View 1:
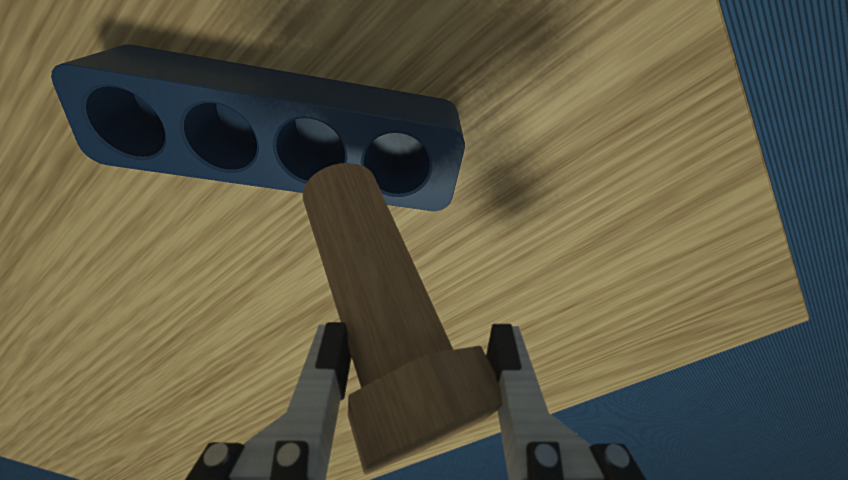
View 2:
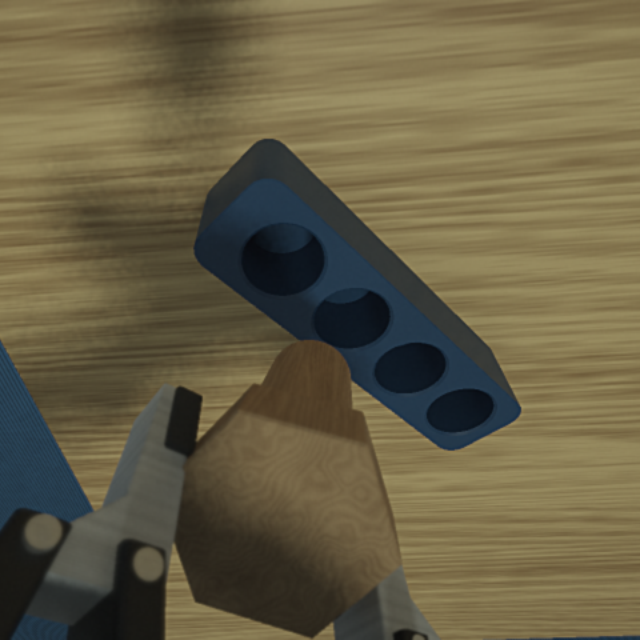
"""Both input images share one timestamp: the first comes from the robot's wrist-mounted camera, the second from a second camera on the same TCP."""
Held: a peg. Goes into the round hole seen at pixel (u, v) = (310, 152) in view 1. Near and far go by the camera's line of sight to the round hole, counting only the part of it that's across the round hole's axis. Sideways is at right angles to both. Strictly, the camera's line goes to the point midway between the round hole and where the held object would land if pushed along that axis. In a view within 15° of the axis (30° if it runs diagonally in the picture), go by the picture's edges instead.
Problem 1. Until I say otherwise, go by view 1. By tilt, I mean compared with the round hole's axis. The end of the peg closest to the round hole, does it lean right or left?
It leans left.
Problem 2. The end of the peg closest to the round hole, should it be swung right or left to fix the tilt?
It should be swung right.
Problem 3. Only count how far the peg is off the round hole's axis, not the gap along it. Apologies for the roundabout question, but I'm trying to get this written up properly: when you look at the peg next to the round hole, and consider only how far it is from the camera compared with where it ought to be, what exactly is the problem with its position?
It's too close to the camera
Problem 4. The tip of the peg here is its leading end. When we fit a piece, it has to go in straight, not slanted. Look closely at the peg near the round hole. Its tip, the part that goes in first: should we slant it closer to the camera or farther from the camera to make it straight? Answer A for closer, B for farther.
B
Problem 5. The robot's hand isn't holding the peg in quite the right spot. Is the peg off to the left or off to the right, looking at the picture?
It's off to the right.
